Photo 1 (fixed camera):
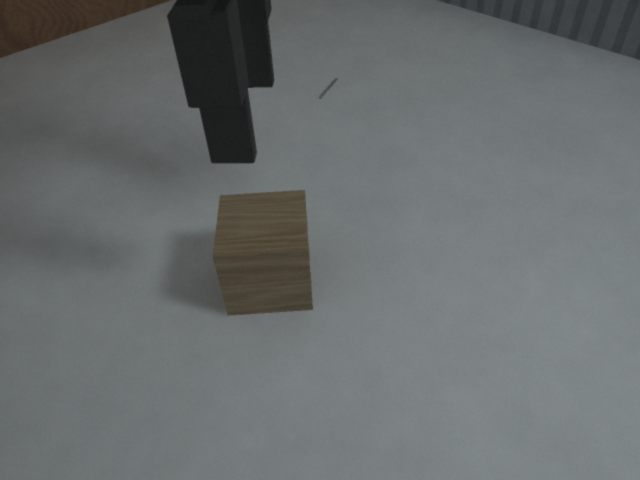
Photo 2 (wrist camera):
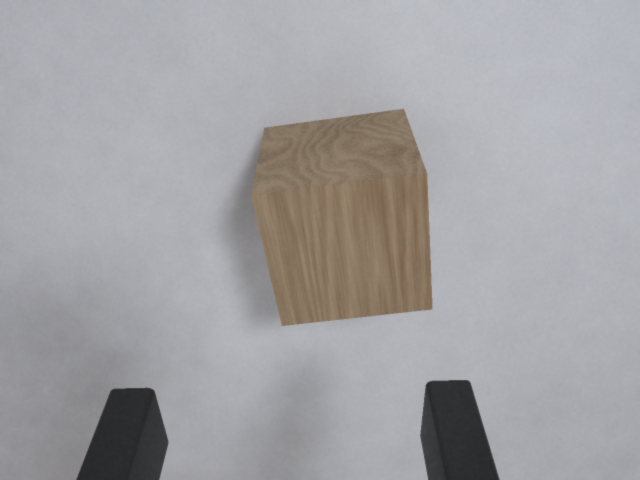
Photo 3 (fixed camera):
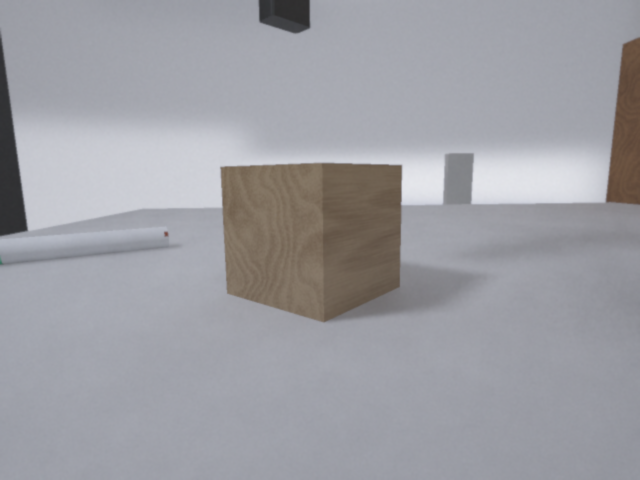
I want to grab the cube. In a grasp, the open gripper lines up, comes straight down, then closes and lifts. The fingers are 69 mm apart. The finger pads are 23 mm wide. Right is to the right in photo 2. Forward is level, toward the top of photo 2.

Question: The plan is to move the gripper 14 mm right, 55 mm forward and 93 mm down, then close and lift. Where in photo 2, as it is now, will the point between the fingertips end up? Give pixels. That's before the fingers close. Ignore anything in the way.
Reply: (337, 92)

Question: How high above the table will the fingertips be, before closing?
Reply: 30 mm

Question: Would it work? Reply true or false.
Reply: false

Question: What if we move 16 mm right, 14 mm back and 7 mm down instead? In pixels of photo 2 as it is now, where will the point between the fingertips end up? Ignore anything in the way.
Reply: (350, 425)

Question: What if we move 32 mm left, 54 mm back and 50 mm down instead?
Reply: (216, 403)
